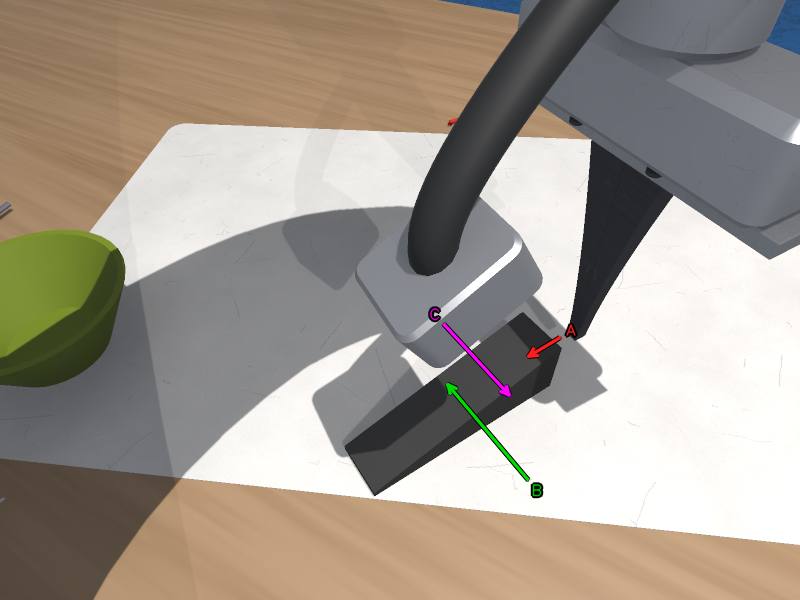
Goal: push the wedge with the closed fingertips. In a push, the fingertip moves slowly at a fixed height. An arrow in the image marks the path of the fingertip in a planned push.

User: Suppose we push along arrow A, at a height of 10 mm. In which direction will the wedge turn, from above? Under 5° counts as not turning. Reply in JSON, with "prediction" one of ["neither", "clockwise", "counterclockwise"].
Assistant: {"prediction": "neither"}
